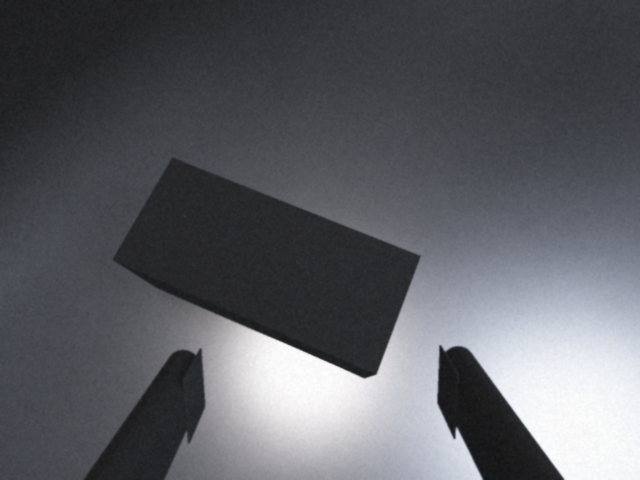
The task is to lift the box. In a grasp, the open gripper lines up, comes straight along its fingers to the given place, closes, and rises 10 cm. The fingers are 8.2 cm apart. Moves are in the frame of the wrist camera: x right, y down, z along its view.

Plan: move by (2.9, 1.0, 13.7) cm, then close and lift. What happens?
A finger hits the box on the way in.

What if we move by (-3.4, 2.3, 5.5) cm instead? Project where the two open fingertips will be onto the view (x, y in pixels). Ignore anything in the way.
(160, 390) and (335, 388)

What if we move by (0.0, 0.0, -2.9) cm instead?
(179, 406) and (463, 402)

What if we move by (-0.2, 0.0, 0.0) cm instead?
(196, 377) and (431, 374)

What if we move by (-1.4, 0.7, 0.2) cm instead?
(165, 395) and (396, 392)

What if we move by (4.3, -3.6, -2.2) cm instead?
(326, 278) and (597, 275)

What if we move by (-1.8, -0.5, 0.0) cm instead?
(152, 364) and (386, 361)
